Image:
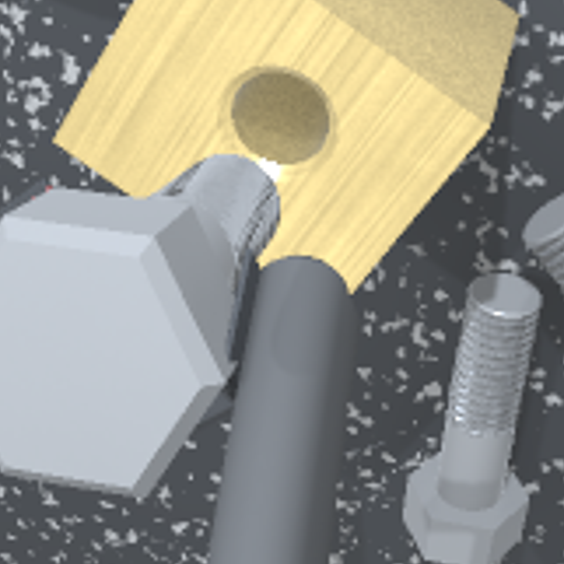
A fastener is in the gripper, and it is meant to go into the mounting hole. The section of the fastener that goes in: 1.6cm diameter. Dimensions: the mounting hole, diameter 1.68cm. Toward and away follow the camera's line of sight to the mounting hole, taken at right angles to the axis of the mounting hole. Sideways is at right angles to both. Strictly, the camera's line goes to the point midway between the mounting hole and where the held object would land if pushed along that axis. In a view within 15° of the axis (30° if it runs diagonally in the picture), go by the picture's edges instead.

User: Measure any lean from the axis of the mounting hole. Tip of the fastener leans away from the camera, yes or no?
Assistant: Yes
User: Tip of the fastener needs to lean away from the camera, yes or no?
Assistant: No
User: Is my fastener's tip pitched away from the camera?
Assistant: Yes.
